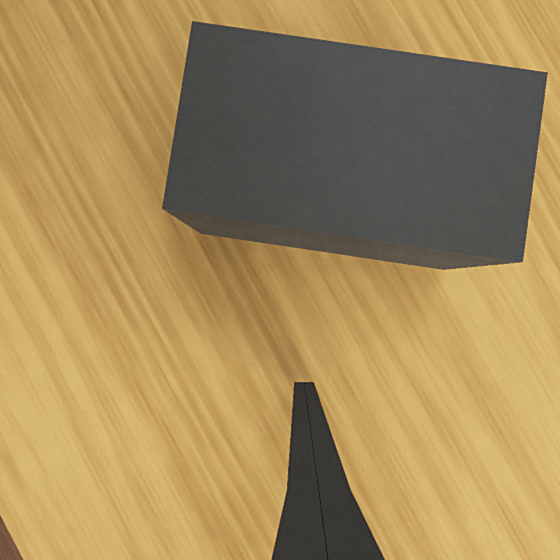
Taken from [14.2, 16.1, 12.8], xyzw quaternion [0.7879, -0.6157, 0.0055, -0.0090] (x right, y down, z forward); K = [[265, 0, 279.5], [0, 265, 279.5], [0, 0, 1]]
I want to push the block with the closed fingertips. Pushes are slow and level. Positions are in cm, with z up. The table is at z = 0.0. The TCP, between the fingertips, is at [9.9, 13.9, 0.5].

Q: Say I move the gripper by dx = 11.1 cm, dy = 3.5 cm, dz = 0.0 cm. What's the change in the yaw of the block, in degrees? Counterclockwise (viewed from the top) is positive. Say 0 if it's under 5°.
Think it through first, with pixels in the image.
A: The push goes from [303, 386] to [287, 137].
In the image, it goes mostly up.
The center of mass is at [341, 168]. Projected to the push's height, it's at [333, 183].
The push's line passes left of the center of mass.
Pushing up, left of the center of mass, turns it clockwise.
Answer: -41

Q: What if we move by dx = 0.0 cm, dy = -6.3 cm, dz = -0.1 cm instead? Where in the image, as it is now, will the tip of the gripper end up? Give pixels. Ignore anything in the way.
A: [433, 418]

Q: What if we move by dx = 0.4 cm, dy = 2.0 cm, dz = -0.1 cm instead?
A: [263, 366]
